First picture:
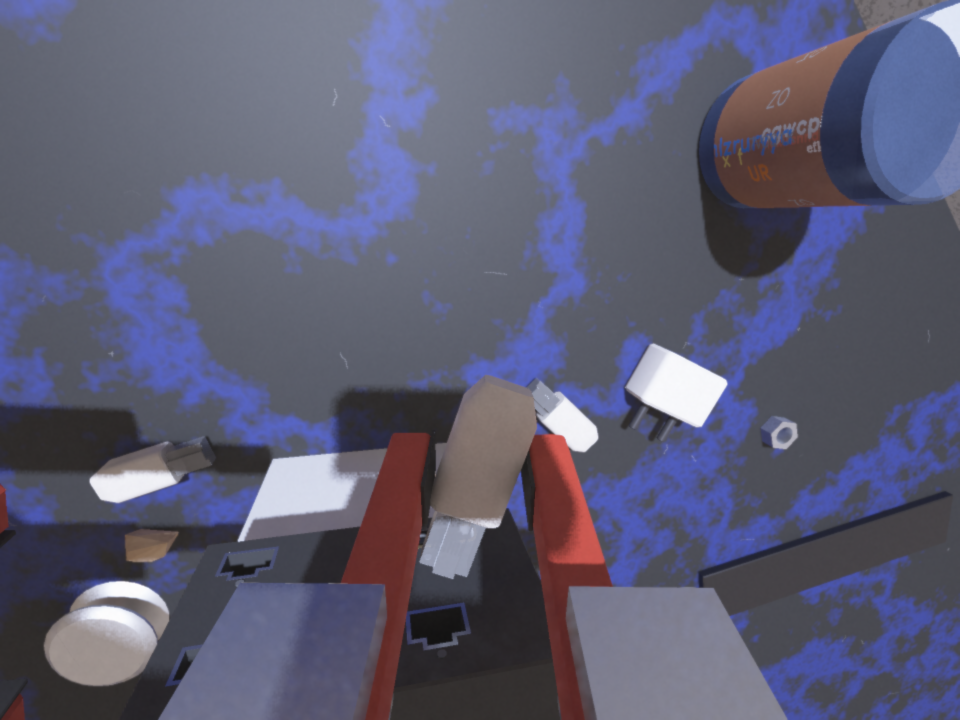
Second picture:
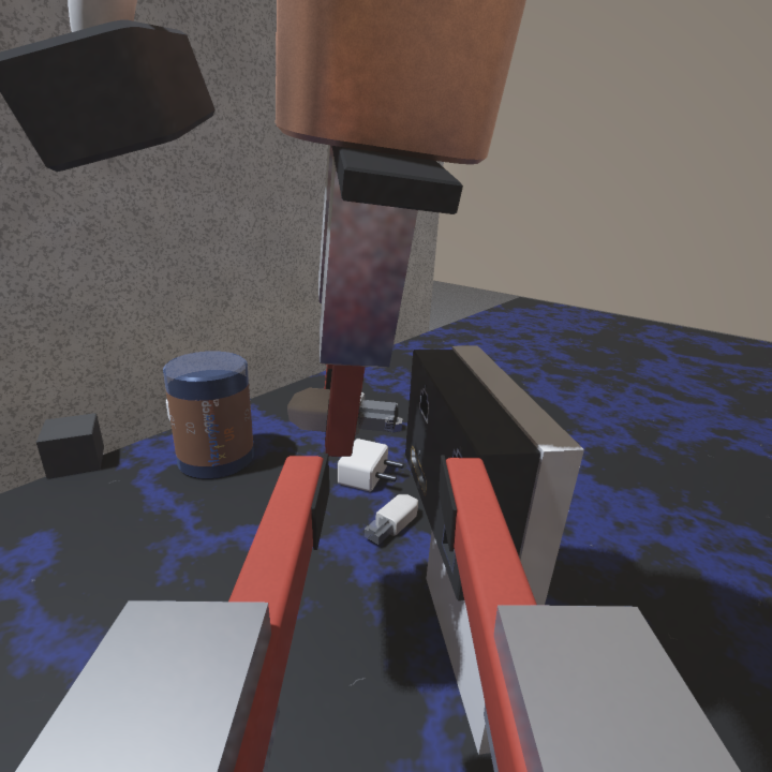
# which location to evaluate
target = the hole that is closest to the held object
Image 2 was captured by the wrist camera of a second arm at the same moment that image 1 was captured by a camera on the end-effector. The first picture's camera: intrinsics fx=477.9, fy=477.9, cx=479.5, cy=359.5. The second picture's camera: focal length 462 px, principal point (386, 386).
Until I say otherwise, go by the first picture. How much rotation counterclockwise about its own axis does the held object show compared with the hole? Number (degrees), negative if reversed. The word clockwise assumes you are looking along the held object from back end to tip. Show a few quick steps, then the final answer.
Across its tip, its midline runs from (420, 555) to (466, 569)
Matched to the hole, that would run from (420, 558) to (466, 565)
So it's rolled about 12° clockwise
Answer: -12
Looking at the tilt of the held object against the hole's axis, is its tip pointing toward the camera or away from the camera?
Toward
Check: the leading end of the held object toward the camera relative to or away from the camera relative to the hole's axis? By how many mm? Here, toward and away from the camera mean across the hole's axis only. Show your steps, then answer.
The first picture: tip at (443, 562), hole at (437, 622)
The second picture: tip at (395, 417), hole at (424, 405)
Let g be the gap along the axis, d the offset away from the first picture's camera, and s the offset to the right in the first picture
s ≈ 2.0 mm
In the first picture it looks 12.5 mm out along the axis: 0.7 g + 0.71 d - 0.01 s = 12.5
In the second picture it looks 12.0 mm out along the axis: 0.97 g + 0.13 d + 0.2 s = 12.0
Solving: g = 11.1 mm, d = 6.7 mm
Answer: Away, 6.7 mm
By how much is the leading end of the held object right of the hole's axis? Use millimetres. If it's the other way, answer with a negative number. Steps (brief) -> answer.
Tip at (443, 562), hole at (437, 622)
Gap along the axis ≈ 11.1 mm
Pushed straight in, it lands at (444, 599)
Its miss has a component of 8.3 px right
Scale that way ≈ 4.22 px/mm
Offset = 8.3 / 4.22 = 2.0 mm
Answer: 2.0
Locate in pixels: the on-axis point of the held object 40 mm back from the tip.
(499, 409)
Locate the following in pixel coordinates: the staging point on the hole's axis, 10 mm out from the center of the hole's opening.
(436, 587)
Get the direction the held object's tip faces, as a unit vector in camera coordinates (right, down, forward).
[-0.33, 0.93, 0.17]
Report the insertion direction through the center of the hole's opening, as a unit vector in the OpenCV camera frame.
[0.00, 0.96, 0.29]
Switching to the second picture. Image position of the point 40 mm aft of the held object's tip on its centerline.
(305, 408)
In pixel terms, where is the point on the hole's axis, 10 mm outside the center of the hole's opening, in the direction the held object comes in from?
(400, 406)
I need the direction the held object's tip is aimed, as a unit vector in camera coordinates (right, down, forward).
[0.98, 0.09, -0.18]
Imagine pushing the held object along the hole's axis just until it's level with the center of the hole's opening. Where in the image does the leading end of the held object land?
(421, 416)
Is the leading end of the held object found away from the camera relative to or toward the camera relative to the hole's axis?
Away
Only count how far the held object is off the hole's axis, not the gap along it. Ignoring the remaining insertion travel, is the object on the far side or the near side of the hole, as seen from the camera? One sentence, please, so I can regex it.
It is on the far side.
